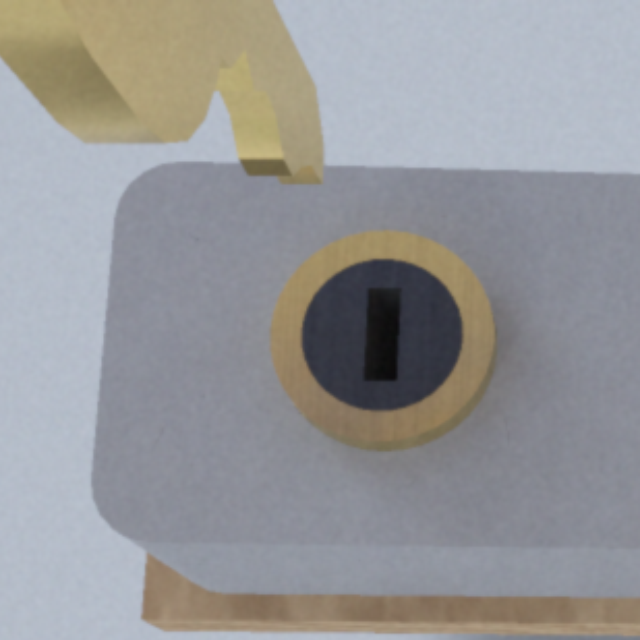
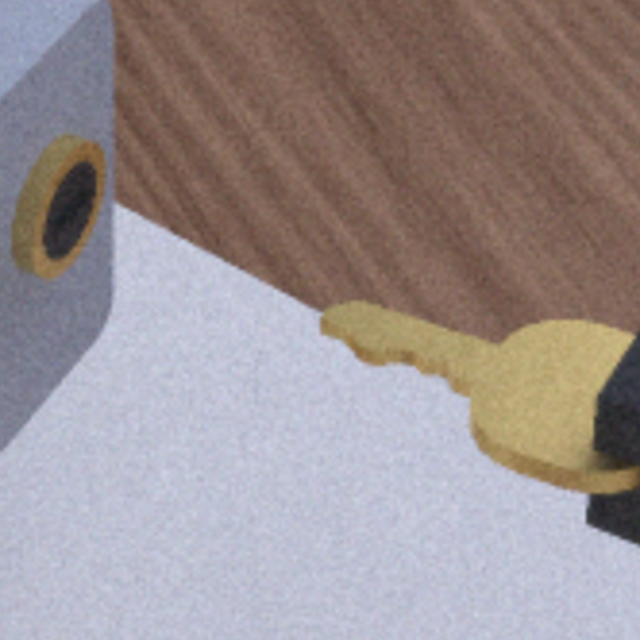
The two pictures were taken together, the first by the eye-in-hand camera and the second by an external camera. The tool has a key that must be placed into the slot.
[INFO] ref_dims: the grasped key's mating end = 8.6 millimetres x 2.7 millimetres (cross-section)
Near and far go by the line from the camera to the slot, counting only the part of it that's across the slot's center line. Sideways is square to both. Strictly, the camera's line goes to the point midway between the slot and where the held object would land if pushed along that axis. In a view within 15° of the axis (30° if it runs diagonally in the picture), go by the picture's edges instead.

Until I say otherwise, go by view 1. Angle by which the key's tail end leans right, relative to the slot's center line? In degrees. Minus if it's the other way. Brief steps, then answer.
Tip at [303, 166]
10 mm back along its center line: [262, 96]
If it were straight, that would be at [271, 97]
The difference has a component of 7.5 px left
At about 16.77 px/mm, that's 7.5 / 16.77 = 0.4 mm
Its tail end leans asin(0.4 / 10) = 2° that way, so its tip points right
So: -2

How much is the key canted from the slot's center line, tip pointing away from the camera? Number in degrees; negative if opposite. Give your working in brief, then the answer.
Tip at [303, 166]
10 mm back along its center line: [262, 96]
If it were straight, that would be at [271, 97]
The difference has a component of 4.1 px away from the camera
At about 15.31 px/mm, that's 4.1 / 15.31 = 0.3 mm
Its tail end leans asin(0.3 / 10) = 2° that way, so its tip points toward the camera
So: -2

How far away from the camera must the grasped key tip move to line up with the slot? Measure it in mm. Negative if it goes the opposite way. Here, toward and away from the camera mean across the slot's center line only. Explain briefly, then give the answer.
View 1: tip at [303, 166], slot at [382, 334]
View 2: tip at [324, 320], slot at [70, 210]
Let g be the gap along the axis, d the offset away from view 1's camera, and s the offset to the right in view 1
s ≈ -0.2 mm
In view 1 it looks 12.1 mm out along the axis: 0.34 g + 0.94 d = 12.1
In view 2 it looks 36.8 mm out along the axis: 0.92 g + 0.13 d + 0.37 s = 36.8
Solving: g = 40.3 mm, d = -1.7 mm
So: 1.7
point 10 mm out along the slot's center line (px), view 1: [365, 296]
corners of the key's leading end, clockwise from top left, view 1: [283, 148], [324, 148], [322, 184], [281, 184]
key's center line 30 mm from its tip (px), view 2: [531, 388]
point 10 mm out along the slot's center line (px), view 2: [132, 234]
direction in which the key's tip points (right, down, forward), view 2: [-0.87, -0.32, 0.38]
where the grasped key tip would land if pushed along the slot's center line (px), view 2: [63, 221]
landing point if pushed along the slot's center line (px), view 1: [388, 353]
